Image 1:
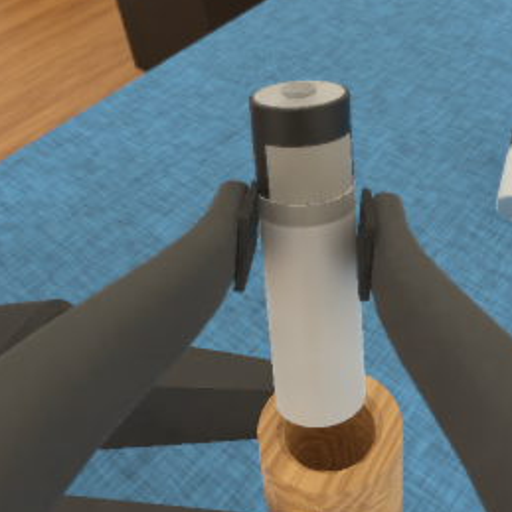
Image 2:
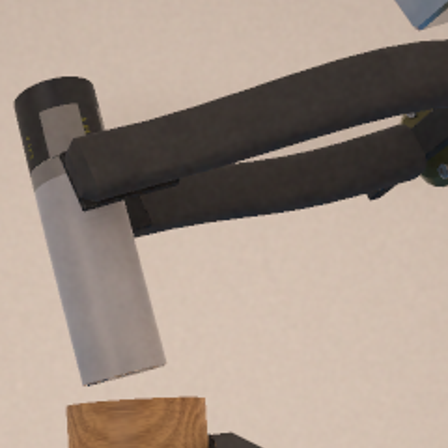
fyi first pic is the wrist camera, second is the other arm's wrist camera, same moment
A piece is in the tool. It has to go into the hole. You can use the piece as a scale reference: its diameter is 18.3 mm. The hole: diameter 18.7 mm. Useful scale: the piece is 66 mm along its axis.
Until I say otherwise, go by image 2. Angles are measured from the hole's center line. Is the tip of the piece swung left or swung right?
It's swung right.
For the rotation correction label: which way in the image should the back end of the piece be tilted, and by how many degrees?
Right, 11.5°
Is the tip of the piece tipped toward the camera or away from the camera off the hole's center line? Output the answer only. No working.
Away
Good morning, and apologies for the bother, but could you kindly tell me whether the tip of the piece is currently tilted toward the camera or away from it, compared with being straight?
Away
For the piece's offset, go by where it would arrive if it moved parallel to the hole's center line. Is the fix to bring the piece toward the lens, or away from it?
Away from the lens, 2.3 mm.
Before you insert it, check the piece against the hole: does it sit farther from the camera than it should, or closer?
Closer
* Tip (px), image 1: [320, 397]
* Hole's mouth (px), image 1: [329, 425]
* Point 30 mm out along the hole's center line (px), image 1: [322, 317]
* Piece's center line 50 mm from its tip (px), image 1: [304, 170]
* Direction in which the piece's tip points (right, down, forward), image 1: [0.05, 0.96, 0.27]
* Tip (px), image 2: [125, 376]
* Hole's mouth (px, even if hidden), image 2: [135, 402]
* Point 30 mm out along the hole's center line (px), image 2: [128, 264]
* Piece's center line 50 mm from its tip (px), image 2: [68, 154]
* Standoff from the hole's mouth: 5.5 mm
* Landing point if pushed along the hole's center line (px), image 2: [126, 402]
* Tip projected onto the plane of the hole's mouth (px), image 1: [322, 415]
